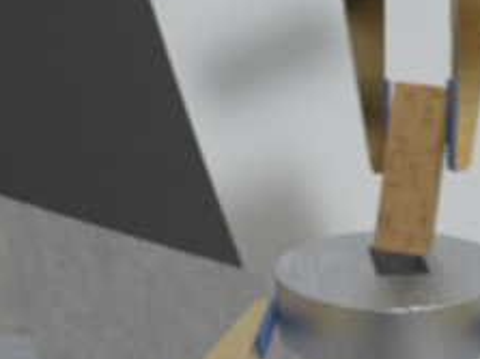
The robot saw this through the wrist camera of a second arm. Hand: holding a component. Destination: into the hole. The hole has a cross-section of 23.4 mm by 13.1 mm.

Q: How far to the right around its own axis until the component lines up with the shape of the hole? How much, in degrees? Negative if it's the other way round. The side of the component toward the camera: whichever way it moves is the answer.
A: 17.5
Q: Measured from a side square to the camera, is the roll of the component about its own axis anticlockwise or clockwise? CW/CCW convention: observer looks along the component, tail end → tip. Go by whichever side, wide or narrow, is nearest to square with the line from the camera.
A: Clockwise
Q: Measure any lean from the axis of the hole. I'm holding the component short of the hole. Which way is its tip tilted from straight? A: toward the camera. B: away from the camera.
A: A
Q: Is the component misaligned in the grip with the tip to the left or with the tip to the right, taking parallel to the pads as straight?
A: Left
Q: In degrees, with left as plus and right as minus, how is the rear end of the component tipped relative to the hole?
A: -7.4°
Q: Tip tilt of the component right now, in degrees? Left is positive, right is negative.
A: +7.4°
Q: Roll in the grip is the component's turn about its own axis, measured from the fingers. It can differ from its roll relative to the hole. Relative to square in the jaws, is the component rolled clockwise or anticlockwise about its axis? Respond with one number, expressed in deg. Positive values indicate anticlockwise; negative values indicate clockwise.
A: -16.7
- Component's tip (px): (404, 247)
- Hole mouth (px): (397, 259)
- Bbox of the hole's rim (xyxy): [367, 243, 431, 276]
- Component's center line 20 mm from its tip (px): (414, 167)
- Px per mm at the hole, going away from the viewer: 1.3
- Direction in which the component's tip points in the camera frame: [-0.13, 0.99, 0.07]
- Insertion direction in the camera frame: [0.00, 0.96, 0.27]
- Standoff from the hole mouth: 3.7 mm
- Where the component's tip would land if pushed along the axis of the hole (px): (404, 261)
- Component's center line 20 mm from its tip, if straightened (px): (404, 168)
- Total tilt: 13.6°
